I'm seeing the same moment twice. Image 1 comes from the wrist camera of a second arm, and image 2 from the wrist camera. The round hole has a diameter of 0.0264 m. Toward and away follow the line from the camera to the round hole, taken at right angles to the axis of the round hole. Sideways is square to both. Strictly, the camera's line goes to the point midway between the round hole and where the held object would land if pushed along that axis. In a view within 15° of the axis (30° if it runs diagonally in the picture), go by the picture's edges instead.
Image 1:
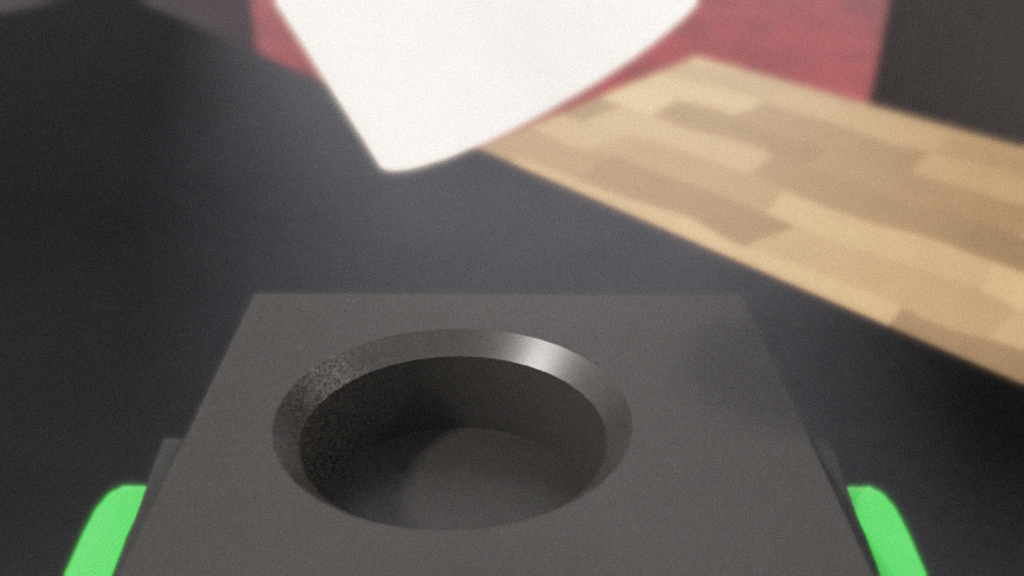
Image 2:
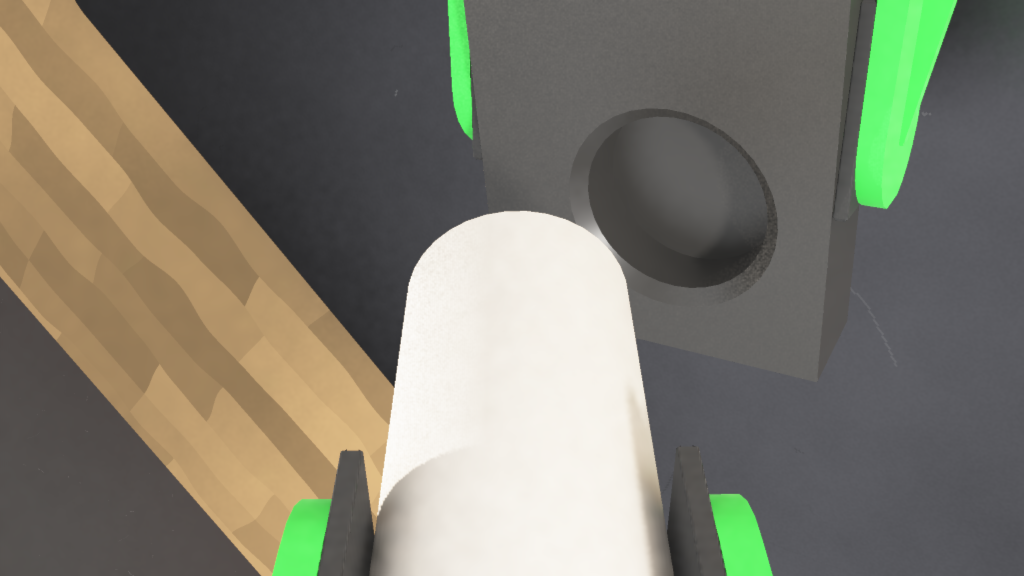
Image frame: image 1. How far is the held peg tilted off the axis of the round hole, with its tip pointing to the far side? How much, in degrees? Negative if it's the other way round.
-3

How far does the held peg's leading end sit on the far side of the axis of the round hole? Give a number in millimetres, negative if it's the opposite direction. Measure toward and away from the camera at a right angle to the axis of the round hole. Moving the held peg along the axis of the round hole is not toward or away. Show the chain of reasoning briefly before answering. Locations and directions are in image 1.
Image 1: tip at (536, 67), round hole at (453, 413)
Image 2: tip at (517, 305), round hole at (668, 212)
Let g be the gap along the axis, d the offset away from image 1's camera, and s the offset to the right in image 1
s ≈ 6.4 mm
In image 1 it looks 24.0 mm out along the axis: 0.84 g + 0.55 d - 0.02 s = 24.0
In image 2 it looks -6.5 mm across the axis (right is positive): 0.58 d - 0.82 s = -6.5
Solving: g = 30.1 mm, d = -2.2 mm
Answer: -2.2

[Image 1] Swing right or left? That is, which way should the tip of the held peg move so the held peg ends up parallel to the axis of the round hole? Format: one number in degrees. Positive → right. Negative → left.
-30

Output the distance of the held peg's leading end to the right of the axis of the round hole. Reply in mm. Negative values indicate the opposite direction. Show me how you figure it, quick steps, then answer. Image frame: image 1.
Tip at (536, 67), round hole at (453, 413)
Gap along the axis ≈ 30.4 mm
Pushed straight in, it lands at (529, 428)
Its miss has a component of 75.5 px right
Scale that way ≈ 11.82 px/mm
Offset = 75.5 / 11.82 = 6.4 mm
Answer: 6.4
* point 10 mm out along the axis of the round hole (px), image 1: (451, 310)
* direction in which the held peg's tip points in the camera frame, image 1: [0.49, 0.80, 0.35]
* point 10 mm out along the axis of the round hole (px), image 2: (638, 247)
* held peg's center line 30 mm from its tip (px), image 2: (520, 496)
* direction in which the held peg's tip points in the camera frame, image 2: [0.00, -0.58, 0.81]
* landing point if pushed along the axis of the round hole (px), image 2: (625, 190)

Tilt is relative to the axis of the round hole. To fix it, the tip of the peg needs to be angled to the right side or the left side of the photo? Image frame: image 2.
It needs to be angled to the right side.
